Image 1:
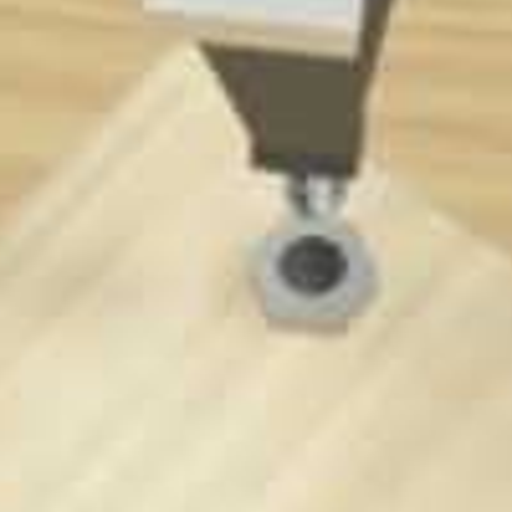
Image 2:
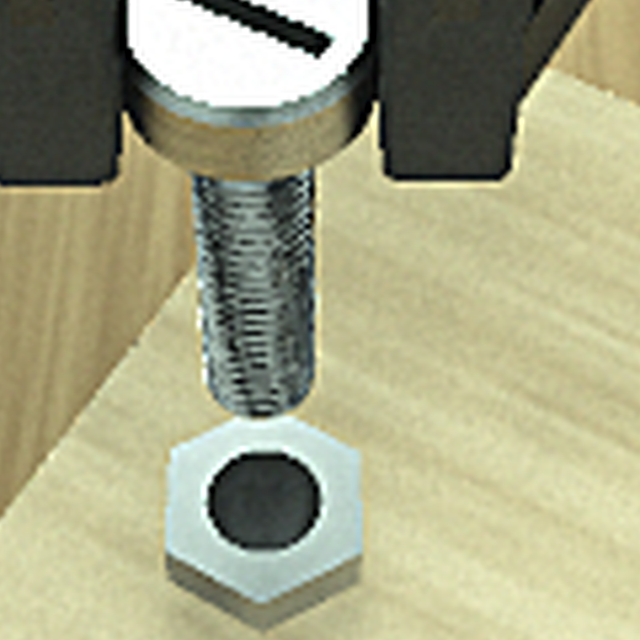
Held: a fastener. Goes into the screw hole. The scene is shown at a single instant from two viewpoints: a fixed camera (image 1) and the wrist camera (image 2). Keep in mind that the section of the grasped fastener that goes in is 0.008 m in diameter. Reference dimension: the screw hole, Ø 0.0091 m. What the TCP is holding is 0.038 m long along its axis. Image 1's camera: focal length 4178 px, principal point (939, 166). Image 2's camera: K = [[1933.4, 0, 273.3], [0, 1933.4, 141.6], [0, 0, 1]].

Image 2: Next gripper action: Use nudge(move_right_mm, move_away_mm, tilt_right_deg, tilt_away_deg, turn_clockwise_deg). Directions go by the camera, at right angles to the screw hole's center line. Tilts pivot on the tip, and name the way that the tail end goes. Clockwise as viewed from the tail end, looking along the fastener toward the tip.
nudge(0.0, -0.3, 0, 0, 0)
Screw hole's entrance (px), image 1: (312, 265)
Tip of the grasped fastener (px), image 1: (314, 196)
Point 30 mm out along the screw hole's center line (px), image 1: (310, 146)
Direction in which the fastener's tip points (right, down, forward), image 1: [-0.12, 0.52, 0.85]
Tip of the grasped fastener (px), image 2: (260, 375)
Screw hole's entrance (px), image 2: (264, 500)
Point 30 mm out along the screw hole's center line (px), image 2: (256, 283)
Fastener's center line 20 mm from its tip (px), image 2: (254, 208)
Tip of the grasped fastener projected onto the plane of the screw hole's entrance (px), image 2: (264, 496)
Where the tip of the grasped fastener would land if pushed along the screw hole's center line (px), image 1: (314, 266)

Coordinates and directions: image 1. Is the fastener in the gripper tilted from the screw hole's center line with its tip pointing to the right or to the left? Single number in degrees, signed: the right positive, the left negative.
0
